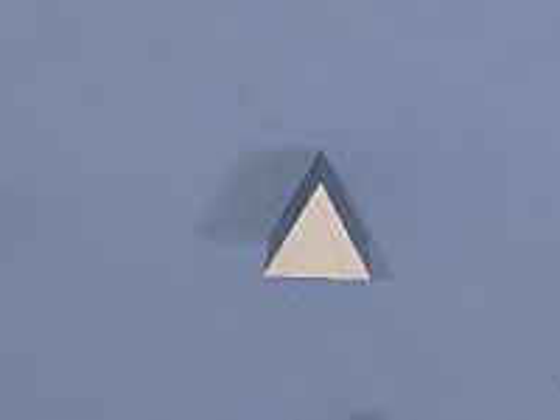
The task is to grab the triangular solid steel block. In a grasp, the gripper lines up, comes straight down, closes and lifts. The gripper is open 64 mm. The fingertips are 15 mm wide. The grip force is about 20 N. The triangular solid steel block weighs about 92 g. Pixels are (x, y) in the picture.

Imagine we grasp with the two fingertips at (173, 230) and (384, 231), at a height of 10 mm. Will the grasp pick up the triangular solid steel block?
Yes
